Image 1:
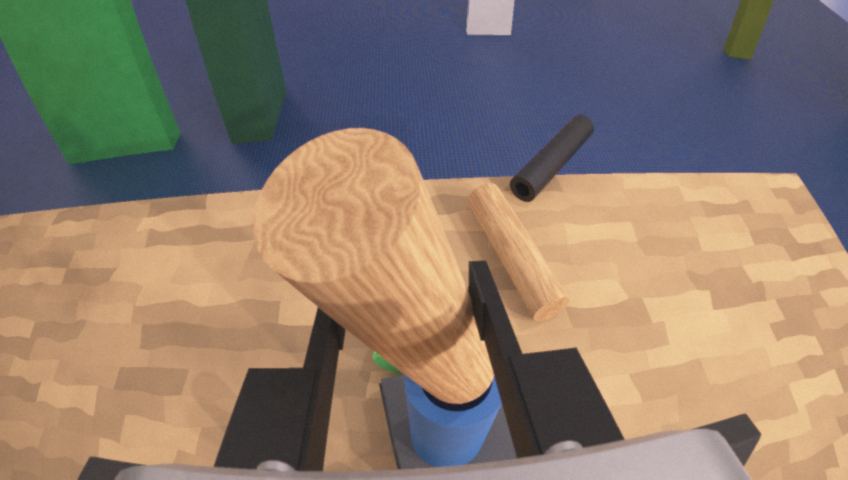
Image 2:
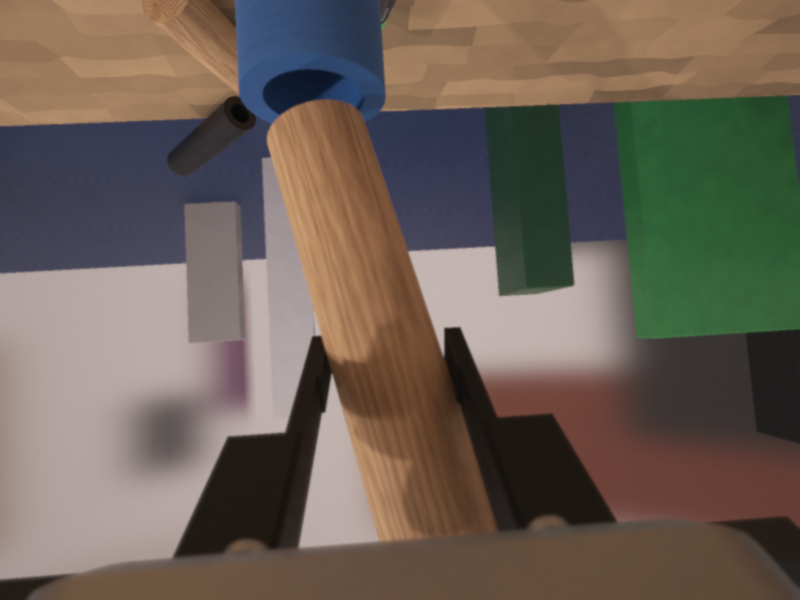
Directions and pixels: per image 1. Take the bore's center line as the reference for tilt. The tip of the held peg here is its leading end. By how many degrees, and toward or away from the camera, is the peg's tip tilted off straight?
12 degrees, away from the camera.

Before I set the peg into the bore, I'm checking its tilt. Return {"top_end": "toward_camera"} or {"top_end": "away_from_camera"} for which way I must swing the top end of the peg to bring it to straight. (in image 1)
{"top_end": "away_from_camera"}

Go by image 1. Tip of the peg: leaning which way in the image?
Right

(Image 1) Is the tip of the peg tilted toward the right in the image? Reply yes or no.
yes

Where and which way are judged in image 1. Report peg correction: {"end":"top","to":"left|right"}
{"end":"top","to":"right"}
